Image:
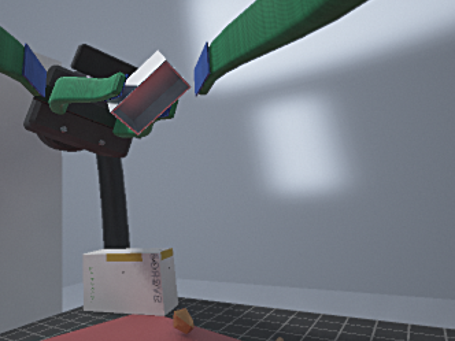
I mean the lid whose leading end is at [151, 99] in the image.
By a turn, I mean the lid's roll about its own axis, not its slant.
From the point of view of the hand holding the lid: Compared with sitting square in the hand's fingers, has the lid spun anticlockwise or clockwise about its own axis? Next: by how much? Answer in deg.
Anticlockwise, 19.1 deg
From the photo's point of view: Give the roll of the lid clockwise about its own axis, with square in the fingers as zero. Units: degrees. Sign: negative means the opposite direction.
19.1
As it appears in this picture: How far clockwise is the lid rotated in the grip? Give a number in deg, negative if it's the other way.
19.1
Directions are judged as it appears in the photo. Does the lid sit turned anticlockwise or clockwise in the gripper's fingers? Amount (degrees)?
Clockwise, 19.1 deg
